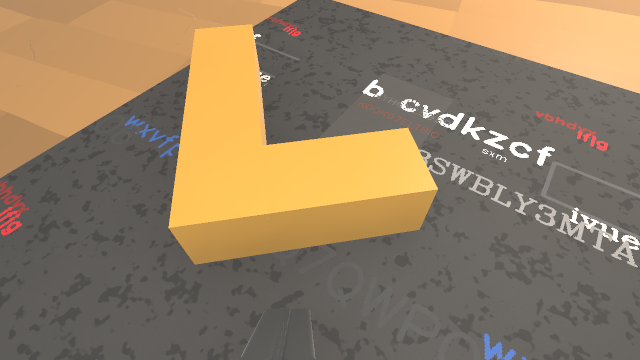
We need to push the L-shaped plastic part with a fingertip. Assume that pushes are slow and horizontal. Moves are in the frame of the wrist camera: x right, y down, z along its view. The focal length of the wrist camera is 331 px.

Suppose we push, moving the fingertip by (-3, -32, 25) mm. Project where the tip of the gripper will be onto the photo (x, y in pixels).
(287, 214)

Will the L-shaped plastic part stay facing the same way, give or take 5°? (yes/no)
yes
